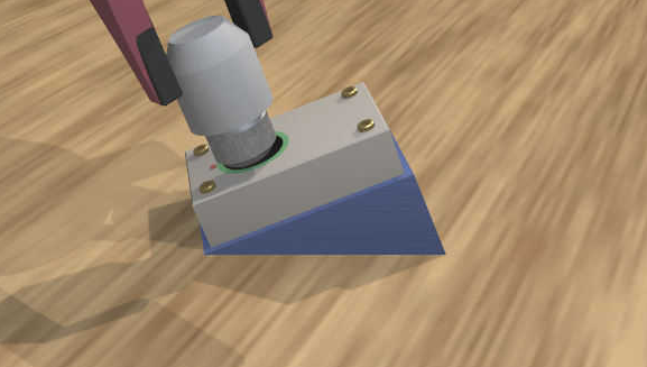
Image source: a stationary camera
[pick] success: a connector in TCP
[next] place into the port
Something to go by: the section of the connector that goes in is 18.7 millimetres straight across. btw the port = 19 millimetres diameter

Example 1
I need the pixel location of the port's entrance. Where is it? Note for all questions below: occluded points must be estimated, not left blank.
(252, 152)

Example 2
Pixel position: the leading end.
(248, 155)

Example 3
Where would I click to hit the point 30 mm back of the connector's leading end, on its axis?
(209, 61)

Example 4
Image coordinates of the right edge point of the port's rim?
(282, 139)

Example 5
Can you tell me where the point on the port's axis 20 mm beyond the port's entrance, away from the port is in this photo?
(228, 92)

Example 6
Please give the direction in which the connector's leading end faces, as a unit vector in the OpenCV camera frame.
[0.36, 0.81, 0.47]

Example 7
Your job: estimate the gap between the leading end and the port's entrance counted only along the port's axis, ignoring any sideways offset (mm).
3.5 mm

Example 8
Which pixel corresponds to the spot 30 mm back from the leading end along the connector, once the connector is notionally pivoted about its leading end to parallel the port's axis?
(210, 62)

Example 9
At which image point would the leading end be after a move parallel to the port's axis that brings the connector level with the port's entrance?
(253, 165)

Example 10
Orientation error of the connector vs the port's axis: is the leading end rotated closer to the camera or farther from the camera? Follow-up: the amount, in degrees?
closer, 2°

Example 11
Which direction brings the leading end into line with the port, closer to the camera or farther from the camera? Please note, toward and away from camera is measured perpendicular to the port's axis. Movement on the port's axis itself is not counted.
farther

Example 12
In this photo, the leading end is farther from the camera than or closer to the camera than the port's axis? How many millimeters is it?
closer, 8.5 mm
